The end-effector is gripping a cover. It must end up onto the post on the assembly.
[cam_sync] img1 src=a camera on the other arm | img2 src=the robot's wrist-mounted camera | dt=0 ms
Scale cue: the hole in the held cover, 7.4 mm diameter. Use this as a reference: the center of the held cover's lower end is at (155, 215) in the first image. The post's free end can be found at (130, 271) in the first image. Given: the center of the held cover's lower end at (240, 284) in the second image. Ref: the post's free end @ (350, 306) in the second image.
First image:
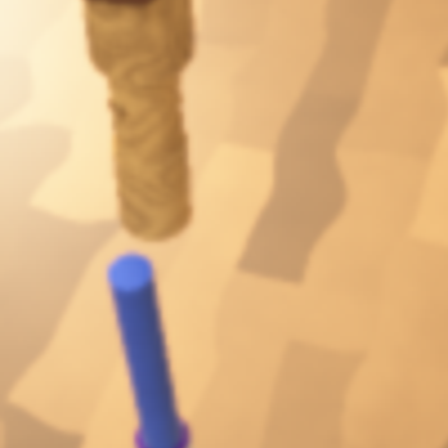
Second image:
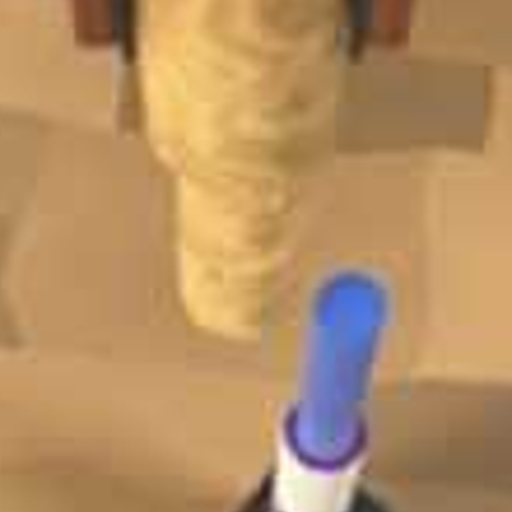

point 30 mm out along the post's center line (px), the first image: (103, 132)
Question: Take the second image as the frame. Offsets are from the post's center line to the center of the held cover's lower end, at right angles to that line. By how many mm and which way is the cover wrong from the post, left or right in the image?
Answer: 10 mm left
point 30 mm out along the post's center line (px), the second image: (375, 184)
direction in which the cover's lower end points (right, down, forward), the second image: [0.01, 0.30, 0.95]
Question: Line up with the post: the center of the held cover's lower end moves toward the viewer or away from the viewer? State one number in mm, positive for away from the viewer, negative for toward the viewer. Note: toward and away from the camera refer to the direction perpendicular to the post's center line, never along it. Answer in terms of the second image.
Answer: -1
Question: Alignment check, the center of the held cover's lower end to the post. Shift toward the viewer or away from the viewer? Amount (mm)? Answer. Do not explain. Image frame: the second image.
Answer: toward, 1 mm
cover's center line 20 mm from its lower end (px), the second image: (240, 193)
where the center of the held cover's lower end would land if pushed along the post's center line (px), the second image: (240, 287)
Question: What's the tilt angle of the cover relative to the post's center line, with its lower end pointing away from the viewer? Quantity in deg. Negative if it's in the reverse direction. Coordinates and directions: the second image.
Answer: -2.9
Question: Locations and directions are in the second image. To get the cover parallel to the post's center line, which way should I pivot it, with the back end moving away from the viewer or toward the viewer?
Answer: toward
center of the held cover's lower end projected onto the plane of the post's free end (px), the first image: (156, 219)
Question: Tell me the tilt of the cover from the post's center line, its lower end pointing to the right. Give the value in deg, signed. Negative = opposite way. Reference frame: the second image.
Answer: +0.9
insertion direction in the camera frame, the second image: [0.00, 0.25, 0.97]
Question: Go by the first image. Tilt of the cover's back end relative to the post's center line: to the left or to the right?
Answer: right
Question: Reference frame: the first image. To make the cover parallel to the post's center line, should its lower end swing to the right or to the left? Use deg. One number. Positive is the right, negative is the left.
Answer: +2.9
